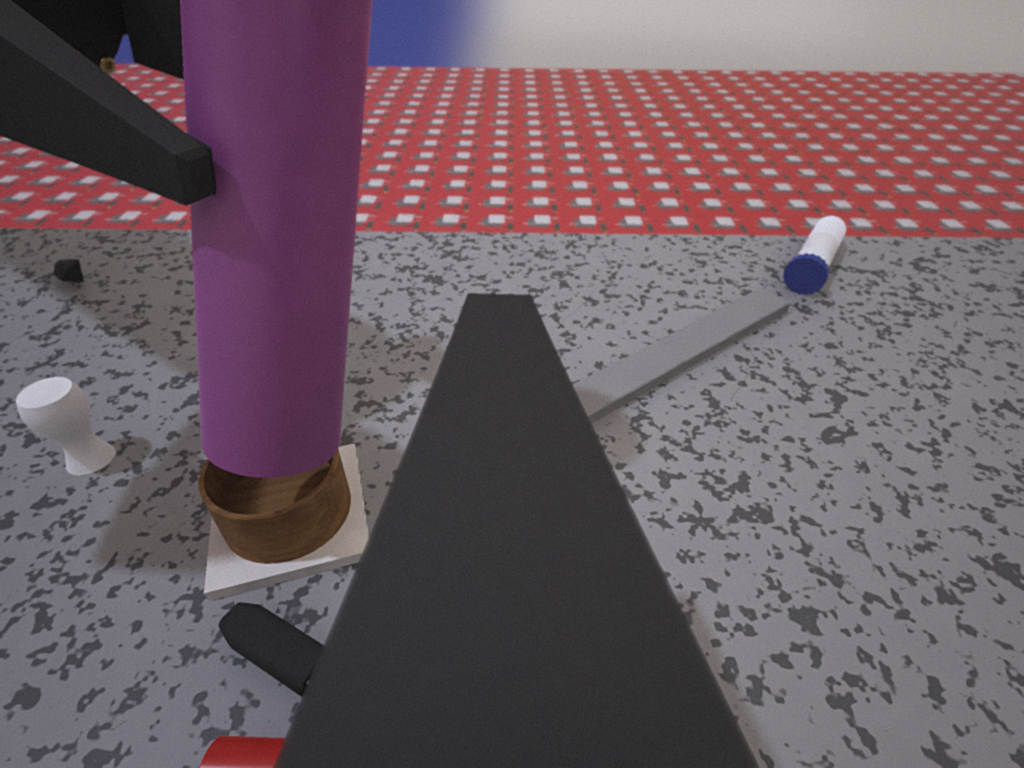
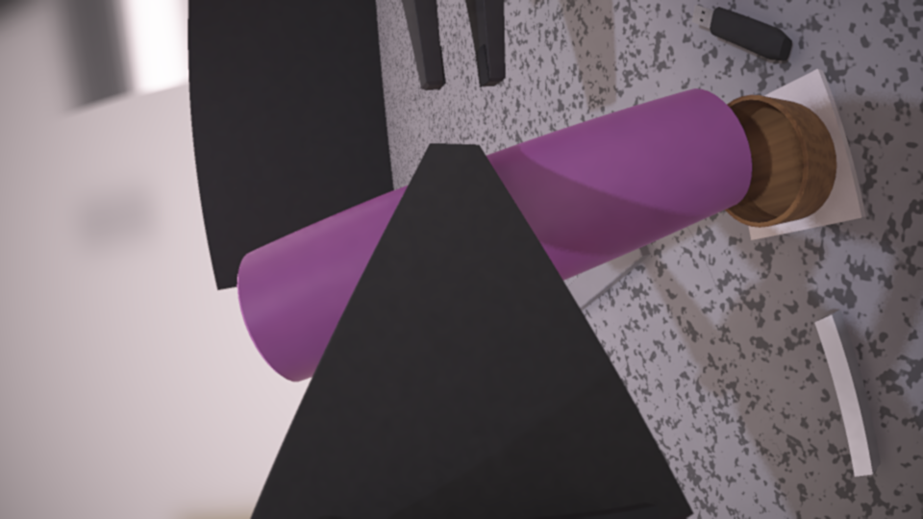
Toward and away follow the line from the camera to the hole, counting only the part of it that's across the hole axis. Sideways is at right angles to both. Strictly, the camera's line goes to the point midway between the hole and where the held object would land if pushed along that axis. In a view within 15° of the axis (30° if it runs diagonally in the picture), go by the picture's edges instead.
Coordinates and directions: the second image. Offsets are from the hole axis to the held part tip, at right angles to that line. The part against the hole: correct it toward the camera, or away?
toward the camera
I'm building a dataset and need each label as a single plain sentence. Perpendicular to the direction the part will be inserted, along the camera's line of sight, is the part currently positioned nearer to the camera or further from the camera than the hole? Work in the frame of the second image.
It is positioned further from the camera.
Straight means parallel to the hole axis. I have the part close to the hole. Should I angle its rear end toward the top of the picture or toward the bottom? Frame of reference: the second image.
Top
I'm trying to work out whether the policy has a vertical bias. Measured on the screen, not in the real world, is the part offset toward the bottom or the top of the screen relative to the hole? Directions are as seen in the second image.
Top
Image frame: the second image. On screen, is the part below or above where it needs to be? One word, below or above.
above
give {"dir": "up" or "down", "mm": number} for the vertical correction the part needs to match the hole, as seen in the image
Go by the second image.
{"dir": "down", "mm": 4}
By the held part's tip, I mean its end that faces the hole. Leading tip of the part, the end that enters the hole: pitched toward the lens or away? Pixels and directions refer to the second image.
Toward the lens
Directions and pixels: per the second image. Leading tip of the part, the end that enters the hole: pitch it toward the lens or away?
Away
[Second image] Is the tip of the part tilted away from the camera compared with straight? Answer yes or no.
no
